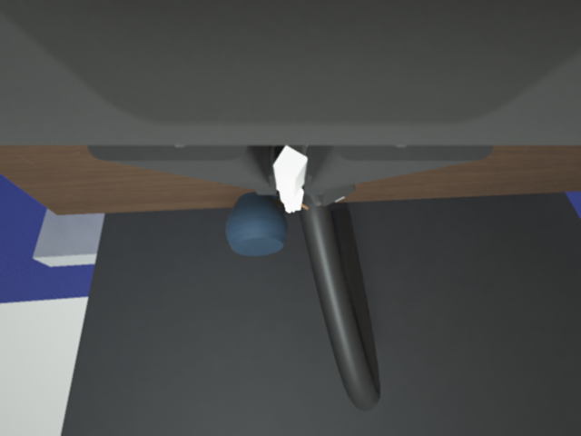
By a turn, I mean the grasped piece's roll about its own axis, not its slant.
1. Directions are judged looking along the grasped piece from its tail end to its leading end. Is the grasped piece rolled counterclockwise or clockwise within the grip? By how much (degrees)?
clockwise, 31 degrees
